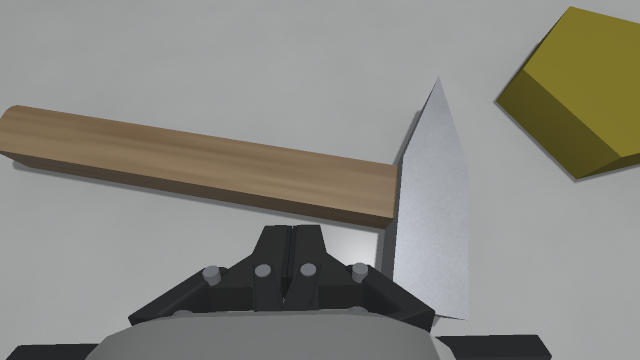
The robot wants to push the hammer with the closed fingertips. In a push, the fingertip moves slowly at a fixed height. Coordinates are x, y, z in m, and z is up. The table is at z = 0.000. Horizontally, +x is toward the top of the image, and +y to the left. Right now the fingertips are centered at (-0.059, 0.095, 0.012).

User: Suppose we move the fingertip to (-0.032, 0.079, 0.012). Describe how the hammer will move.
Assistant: It slides, and turns clockwise by about 15° (seen from above).

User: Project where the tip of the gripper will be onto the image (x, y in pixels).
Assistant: (333, 170)
